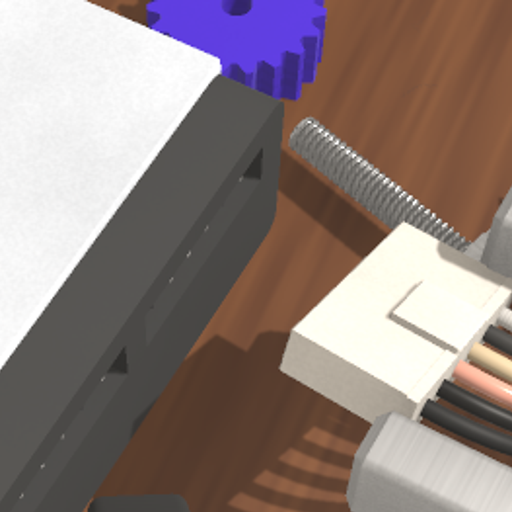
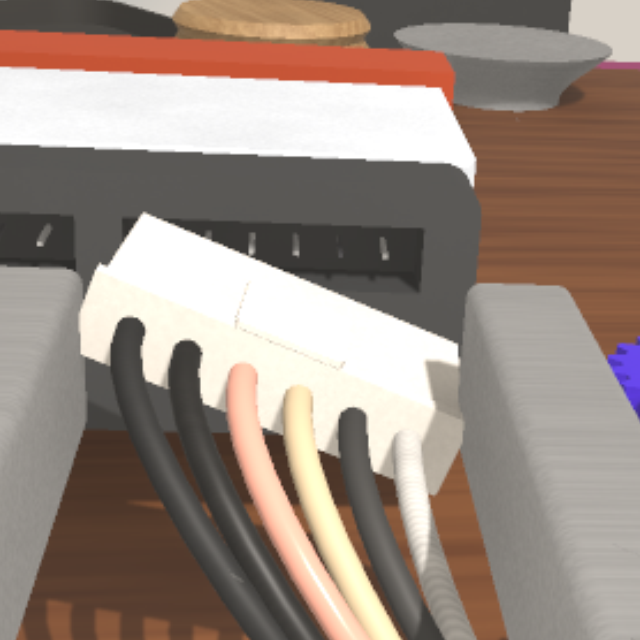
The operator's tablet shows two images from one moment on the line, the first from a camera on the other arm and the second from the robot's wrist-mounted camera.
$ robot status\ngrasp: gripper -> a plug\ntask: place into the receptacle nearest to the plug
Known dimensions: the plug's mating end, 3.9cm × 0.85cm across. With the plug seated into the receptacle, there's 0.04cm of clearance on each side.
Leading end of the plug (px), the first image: [342, 291]
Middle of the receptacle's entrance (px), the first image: [205, 244]
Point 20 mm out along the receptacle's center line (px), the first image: [310, 294]
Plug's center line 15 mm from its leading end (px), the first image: [421, 335]
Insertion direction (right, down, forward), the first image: [-0.87, -0.45, 0.23]
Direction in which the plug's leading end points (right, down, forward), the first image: [-0.82, -0.51, 0.26]
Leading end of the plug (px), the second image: [289, 310]
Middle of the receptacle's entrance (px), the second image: [273, 256]
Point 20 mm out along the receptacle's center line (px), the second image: [271, 308]
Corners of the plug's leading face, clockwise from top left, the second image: [143, 211], [457, 343], [427, 403], [118, 277]
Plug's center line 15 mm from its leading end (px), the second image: [277, 358]
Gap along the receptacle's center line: 24.8 mm
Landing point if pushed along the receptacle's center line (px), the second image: [289, 245]
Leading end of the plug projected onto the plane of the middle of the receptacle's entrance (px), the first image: [211, 230]
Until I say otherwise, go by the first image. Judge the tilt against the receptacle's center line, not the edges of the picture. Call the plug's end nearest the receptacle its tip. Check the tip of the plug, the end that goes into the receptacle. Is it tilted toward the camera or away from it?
Away from it
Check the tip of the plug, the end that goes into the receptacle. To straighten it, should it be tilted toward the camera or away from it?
Toward the camera
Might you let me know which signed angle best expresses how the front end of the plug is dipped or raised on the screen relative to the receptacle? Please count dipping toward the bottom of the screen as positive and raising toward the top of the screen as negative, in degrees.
-4°
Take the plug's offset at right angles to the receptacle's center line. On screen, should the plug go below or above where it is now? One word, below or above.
below
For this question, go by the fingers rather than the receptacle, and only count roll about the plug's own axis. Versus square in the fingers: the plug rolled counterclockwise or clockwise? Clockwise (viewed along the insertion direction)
Clockwise
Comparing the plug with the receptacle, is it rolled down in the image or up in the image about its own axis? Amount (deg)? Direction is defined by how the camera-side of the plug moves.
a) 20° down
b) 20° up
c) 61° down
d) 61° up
b
